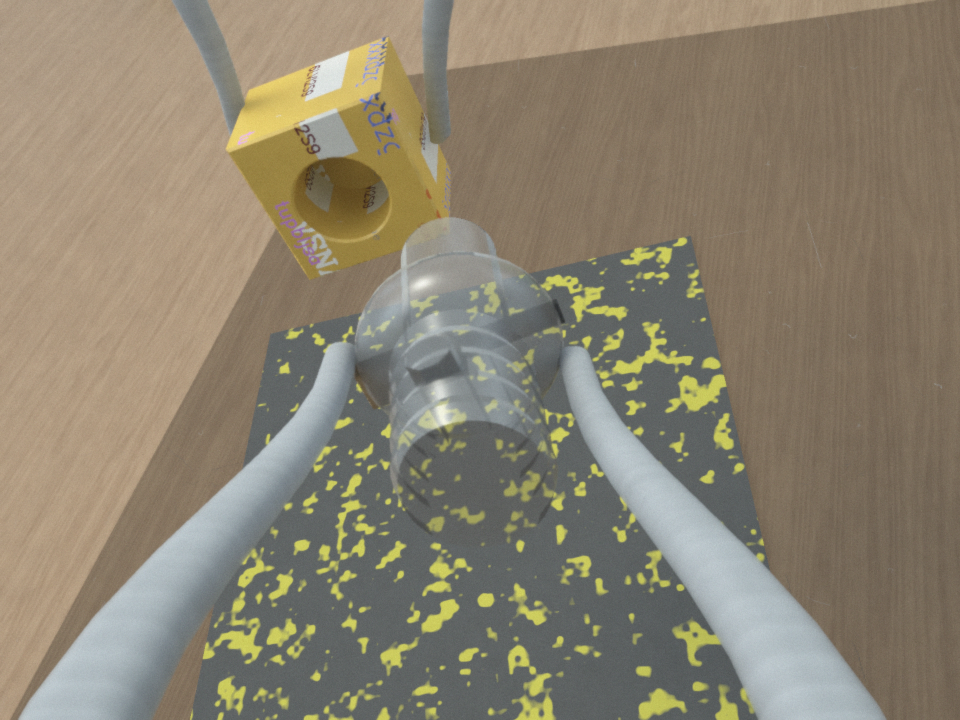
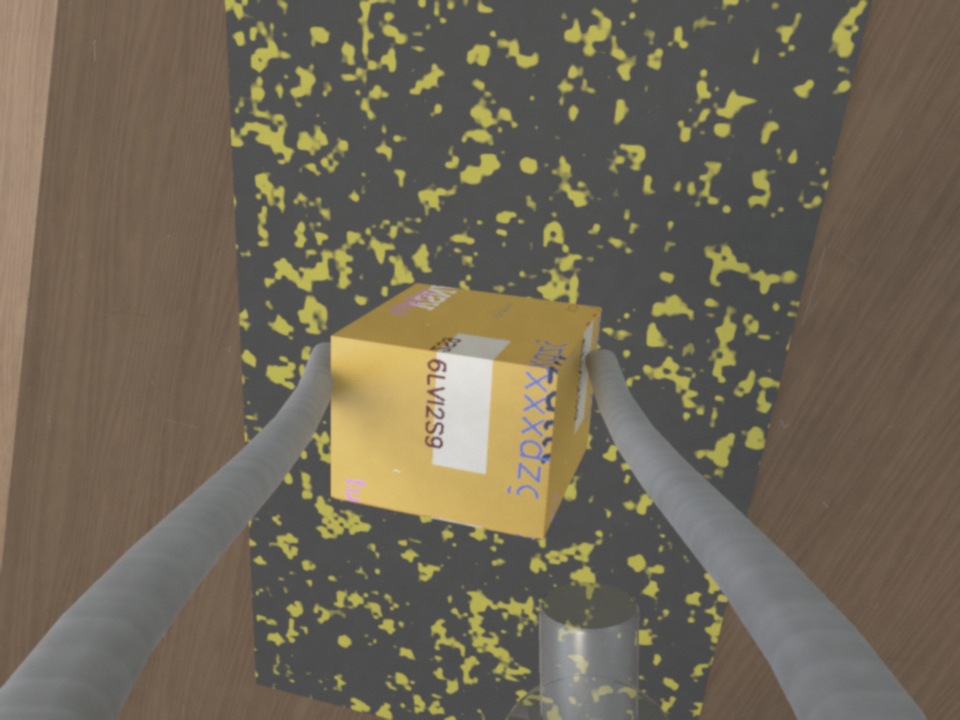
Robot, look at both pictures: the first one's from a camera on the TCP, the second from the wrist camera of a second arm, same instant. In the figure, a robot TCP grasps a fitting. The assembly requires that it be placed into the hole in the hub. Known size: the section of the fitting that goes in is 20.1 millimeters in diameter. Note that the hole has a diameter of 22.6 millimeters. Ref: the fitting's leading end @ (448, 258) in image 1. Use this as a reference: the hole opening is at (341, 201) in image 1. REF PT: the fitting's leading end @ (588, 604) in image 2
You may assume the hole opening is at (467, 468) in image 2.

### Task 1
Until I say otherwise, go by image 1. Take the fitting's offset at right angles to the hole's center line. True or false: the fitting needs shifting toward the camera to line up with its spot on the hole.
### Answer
False

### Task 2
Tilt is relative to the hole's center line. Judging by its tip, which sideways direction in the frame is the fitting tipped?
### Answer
Left

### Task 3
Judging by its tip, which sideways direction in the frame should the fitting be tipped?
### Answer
Right

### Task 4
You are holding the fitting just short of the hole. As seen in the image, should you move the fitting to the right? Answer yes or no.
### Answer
No

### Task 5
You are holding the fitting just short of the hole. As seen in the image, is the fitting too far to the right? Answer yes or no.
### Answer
Yes

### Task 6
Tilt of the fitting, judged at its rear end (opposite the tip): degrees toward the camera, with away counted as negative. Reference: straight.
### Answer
7°

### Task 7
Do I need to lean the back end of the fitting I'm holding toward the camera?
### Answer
No.

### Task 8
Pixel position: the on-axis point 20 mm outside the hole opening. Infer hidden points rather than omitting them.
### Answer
(332, 251)

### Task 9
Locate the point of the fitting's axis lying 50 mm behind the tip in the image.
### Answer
(467, 408)

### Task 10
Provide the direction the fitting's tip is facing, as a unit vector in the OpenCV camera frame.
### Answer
[-0.09, -0.59, 0.80]

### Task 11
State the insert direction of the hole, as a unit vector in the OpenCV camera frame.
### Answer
[-0.01, -0.68, 0.74]

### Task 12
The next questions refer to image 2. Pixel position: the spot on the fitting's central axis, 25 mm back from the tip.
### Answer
(588, 714)

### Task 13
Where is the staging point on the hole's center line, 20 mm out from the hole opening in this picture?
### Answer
(462, 559)

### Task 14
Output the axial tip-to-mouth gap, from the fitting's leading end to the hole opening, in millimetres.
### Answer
28 mm

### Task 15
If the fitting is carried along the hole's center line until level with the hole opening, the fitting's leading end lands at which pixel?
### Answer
(602, 479)

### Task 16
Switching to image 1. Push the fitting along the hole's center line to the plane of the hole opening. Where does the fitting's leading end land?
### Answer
(450, 187)

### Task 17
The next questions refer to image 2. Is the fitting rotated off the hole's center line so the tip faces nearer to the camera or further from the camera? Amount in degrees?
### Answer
Further, 6 deg
